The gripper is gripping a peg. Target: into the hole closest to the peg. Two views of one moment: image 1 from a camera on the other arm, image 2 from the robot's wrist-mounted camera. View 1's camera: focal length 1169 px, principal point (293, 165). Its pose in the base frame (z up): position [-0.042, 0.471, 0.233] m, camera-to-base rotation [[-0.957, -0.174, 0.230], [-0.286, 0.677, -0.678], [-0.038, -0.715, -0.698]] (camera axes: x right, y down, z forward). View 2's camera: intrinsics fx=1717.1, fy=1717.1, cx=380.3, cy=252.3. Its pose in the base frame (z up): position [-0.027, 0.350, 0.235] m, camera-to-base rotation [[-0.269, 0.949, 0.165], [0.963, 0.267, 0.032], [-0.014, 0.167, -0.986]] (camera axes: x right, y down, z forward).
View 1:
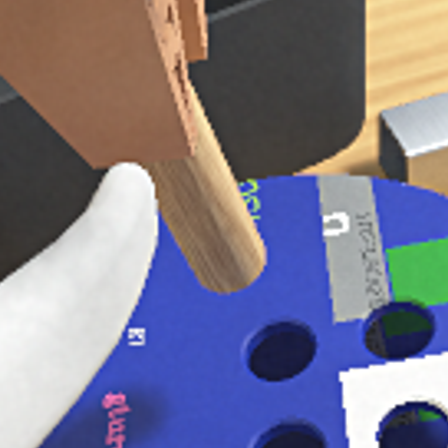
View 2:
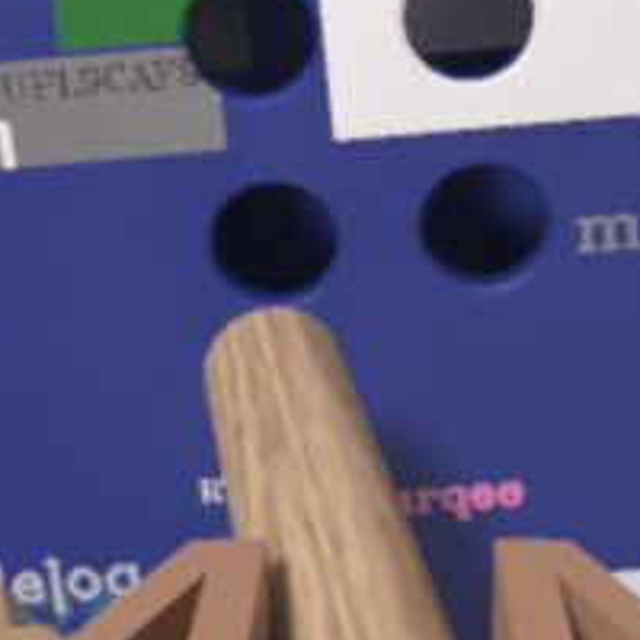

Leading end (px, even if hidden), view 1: (231, 263)
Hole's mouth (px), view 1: (278, 349)
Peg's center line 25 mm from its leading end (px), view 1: (191, 184)
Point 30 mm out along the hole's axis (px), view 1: (243, 246)
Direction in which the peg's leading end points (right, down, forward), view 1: [0.21, 0.56, 0.80]
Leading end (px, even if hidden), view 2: (272, 367)
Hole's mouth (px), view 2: (273, 246)
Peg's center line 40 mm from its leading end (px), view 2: (337, 587)
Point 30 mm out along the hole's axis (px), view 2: (254, 351)
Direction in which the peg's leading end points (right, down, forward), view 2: [-0.17, -0.33, 0.93]
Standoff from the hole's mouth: 27.7 mm
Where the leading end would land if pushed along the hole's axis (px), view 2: (287, 269)
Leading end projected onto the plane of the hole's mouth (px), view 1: (265, 357)
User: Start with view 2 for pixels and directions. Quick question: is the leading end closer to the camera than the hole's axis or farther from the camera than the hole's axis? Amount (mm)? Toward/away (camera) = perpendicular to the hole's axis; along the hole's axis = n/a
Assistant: Farther, 2.3 mm
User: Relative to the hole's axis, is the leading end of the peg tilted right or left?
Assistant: Left
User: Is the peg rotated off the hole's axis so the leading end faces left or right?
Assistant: Left
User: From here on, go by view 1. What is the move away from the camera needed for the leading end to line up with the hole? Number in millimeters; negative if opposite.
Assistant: +0.6
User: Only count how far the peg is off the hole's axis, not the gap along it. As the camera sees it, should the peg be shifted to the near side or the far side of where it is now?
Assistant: the far side
